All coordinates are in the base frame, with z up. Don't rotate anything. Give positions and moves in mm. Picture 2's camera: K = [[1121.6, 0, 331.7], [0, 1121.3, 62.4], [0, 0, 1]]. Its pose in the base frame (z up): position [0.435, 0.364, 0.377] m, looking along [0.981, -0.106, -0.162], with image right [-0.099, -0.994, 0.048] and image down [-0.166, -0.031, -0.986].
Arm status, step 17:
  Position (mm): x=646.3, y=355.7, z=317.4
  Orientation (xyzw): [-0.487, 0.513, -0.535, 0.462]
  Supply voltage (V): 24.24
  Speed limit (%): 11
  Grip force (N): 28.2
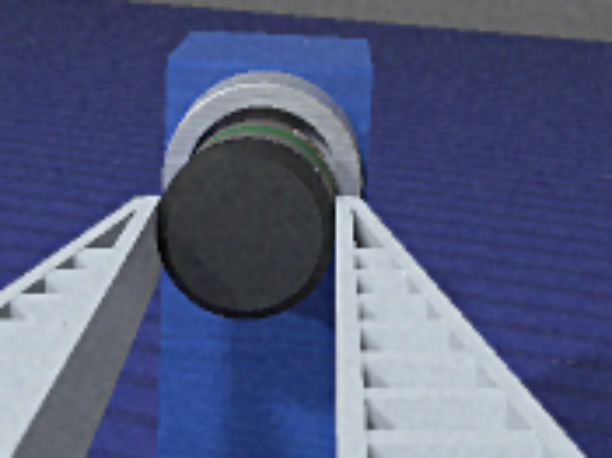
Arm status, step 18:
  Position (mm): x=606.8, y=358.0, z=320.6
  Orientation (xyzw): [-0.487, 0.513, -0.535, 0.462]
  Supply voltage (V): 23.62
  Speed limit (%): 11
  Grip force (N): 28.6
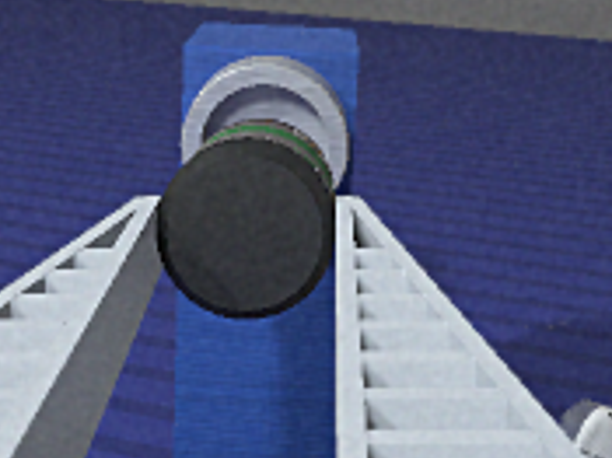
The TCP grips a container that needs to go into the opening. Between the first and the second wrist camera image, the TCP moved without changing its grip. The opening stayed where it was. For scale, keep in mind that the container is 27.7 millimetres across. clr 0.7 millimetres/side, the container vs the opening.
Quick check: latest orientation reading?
[-0.487, 0.513, -0.535, 0.462]
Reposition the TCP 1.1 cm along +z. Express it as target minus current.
x=0.0, y=0.0, z=11.0
